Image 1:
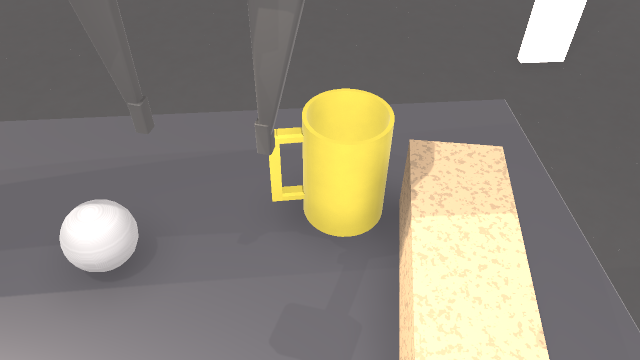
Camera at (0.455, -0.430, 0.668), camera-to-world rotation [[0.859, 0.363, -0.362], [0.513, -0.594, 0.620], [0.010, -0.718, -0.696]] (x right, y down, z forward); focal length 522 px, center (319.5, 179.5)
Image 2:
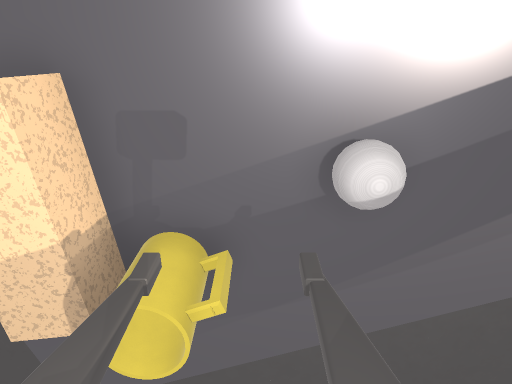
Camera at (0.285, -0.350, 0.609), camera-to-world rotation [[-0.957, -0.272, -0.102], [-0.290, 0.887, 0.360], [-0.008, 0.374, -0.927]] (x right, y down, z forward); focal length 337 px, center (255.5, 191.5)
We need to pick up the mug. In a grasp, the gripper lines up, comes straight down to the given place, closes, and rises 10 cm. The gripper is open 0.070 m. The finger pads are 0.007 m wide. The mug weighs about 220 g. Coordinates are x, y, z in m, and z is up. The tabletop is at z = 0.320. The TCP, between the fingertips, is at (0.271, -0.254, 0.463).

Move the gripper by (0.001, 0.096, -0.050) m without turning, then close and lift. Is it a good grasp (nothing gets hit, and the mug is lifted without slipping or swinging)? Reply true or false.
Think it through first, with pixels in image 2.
Open fingertips: (153, 326) and (247, 326)
Their height above the table: 0.094 m
Way in: clear.
The fingers overlap it by 0.010 m from their tips.
Width at the pads: 0.004 m
Once gripped, the pads press on it head-on.
Weight: about 220 g
Center of mass: (168, 290), 0.027 m horizontally from the middle of where it's gripped
The pads can hold that.
Answer: true
